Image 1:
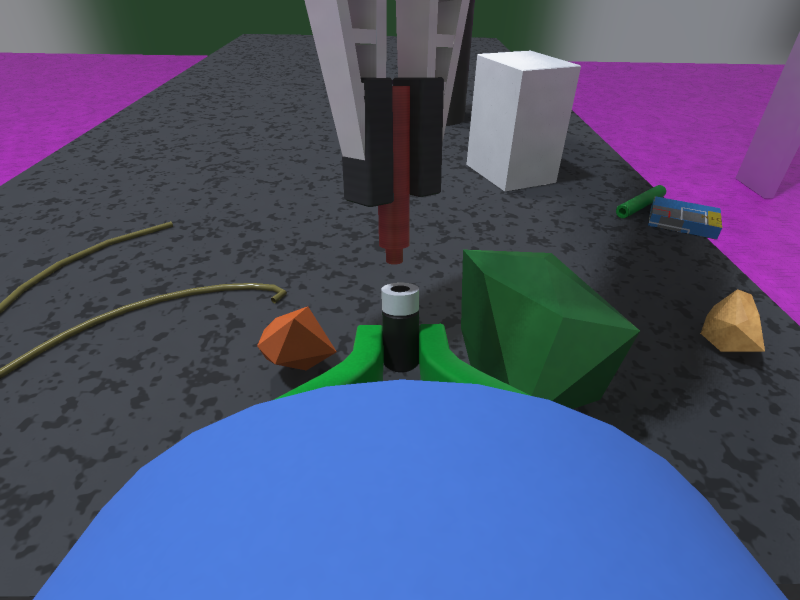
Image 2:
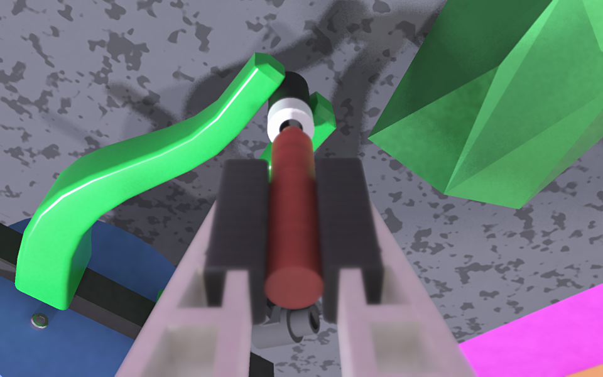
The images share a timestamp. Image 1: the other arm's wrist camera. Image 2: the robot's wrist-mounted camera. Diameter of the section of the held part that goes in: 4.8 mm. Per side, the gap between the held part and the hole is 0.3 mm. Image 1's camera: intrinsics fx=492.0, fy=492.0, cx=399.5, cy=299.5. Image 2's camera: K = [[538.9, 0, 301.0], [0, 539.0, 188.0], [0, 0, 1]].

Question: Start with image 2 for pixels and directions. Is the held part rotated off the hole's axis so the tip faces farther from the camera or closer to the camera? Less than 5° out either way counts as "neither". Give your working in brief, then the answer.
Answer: Tip at (292, 135)
30 mm back along its center line: (293, 225)
If it were straight, that would be at (297, 218)
The difference has a component of 6.1 px farther from the camera
At about 5.0 px/mm, that's 6.1 / 5.0 = 1.2 mm
Its tail end leans asin(1.2 / 30) = 2° that way, so its tip points closer to the camera
Answer: neither

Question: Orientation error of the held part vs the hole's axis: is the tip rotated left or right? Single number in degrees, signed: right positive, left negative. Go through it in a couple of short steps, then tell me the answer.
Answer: Tip at (292, 135)
30 mm back along its center line: (293, 225)
If it were straight, that would be at (297, 218)
The difference has a component of 4.8 px left
At about 6.15 px/mm, that's 4.8 / 6.15 = 0.8 mm
Its tail end leans asin(0.8 / 30) = 2° that way, so its tip points right
Answer: 2

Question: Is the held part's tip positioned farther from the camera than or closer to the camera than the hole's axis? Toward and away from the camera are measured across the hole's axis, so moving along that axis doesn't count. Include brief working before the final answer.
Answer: Image 2: tip at (292, 135), hole at (290, 129)
Image 1: tip at (394, 261), hole at (400, 288)
Let g be the gap along the axis, d the offset away from image 2's camera, and s the offset to the right in image 2
s ≈ 0.2 mm
In image 2 it looks 1.1 mm out along the axis: 0.44 g + 0.9 d = 1.1
In image 1 it looks 7.5 mm out along the axis: 0.94 g - 0.25 d + 0.23 s = 7.5
Solving: g = 7.3 mm, d = -2.3 mm
Answer: Closer

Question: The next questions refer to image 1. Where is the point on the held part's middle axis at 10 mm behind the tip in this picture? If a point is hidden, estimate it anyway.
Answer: (394, 226)

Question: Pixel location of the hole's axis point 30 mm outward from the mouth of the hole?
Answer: (398, 178)

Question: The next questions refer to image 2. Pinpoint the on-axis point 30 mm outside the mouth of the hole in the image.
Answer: (295, 205)

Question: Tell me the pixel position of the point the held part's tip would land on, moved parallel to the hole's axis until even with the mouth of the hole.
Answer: (291, 120)

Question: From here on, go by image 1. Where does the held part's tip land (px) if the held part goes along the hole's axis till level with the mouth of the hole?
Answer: (395, 286)
